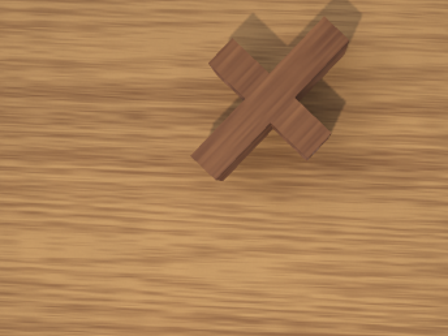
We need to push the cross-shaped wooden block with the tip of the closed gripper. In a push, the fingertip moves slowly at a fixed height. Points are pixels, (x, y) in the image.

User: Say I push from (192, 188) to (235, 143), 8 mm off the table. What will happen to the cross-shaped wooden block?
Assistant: It slides along with almost no turn.
